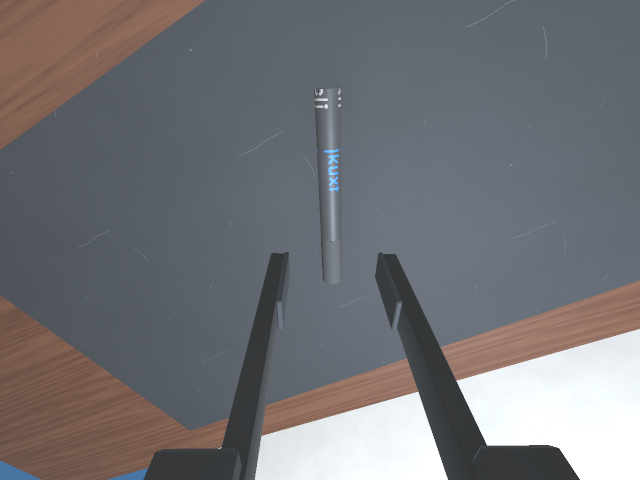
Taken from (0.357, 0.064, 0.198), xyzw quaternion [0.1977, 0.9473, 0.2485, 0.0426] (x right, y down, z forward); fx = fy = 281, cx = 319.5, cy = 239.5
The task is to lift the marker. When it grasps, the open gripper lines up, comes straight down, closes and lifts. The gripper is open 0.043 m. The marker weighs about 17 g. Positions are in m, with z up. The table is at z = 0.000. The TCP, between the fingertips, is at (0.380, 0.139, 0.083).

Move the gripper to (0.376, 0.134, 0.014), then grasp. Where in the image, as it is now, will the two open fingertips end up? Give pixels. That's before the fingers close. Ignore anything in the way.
(299, 200) and (360, 201)

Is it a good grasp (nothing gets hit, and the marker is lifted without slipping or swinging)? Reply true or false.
false

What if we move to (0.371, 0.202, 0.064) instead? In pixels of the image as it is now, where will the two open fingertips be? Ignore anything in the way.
(347, 316) and (413, 316)

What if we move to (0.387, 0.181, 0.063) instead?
(311, 300) and (380, 301)

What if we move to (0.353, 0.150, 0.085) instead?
(348, 264) and (435, 265)

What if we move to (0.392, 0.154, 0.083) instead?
(281, 293) and (362, 293)
